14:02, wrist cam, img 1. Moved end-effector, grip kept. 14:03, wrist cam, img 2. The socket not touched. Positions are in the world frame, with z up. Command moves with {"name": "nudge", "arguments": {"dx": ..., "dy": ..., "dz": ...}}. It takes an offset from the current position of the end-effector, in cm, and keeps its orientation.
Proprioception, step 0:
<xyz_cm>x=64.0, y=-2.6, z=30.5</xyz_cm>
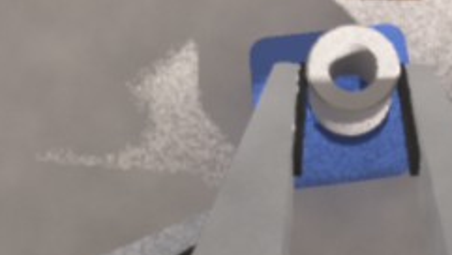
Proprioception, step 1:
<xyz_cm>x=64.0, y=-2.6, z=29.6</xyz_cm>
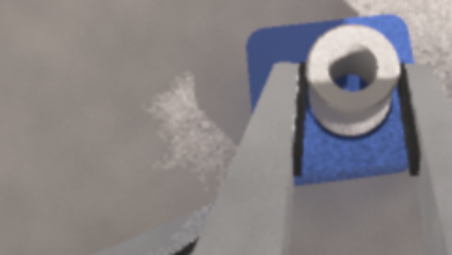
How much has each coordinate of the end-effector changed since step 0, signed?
x=0.0, y=0.0, z=-0.9
